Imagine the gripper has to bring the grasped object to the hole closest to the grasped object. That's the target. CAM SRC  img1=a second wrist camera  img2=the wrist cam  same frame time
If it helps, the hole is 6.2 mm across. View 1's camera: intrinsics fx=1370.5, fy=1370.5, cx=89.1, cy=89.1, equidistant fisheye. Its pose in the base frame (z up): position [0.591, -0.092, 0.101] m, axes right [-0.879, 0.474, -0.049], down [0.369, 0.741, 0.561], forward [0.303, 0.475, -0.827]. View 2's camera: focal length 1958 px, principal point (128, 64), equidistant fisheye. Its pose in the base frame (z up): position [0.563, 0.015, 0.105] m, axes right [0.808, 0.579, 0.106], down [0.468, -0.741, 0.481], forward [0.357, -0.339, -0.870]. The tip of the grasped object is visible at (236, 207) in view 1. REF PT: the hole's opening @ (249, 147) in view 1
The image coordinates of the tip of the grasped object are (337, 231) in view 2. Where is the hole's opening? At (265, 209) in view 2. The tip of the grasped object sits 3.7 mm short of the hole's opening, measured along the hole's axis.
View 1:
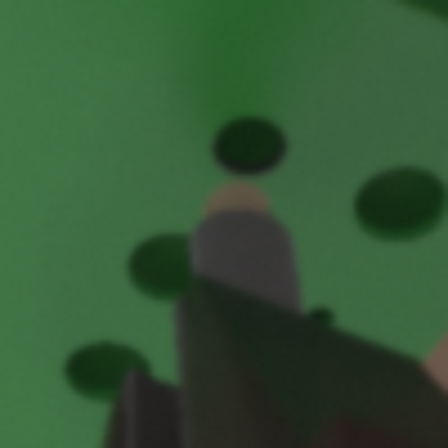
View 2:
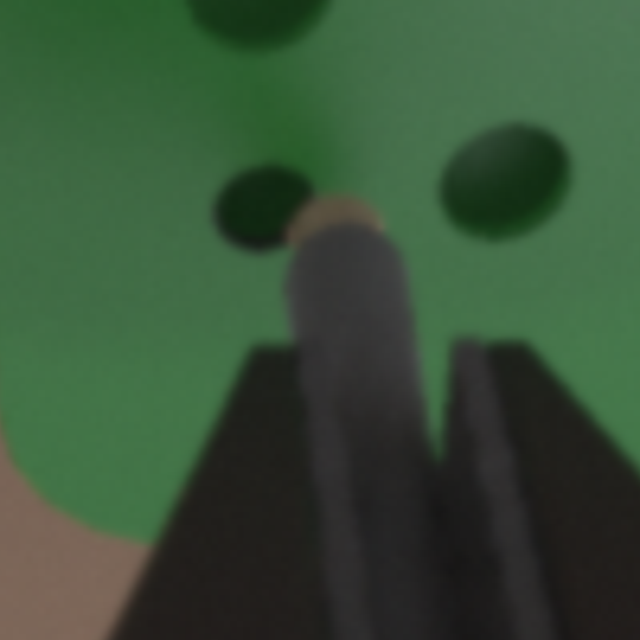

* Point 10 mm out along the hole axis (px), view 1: (255, 222)
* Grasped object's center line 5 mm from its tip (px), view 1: (242, 241)
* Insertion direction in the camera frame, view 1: [0.05, -0.56, 0.83]
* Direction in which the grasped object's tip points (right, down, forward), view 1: [0.00, -0.48, 0.88]
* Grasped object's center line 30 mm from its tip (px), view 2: (392, 586)
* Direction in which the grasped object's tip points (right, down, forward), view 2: [0.00, -0.48, 0.88]
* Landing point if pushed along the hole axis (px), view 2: (325, 197)
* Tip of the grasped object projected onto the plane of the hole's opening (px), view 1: (235, 180)
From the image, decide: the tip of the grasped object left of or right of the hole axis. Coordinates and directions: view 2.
Right
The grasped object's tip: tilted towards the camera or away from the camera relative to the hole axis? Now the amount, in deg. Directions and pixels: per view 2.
Away, 2°
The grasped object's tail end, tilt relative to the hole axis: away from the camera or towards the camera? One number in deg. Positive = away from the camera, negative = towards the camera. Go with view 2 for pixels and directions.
-2
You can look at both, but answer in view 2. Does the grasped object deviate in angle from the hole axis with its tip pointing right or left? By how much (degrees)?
Right, 6°
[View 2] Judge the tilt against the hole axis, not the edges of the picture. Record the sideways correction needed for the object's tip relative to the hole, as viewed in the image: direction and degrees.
Left, 6°
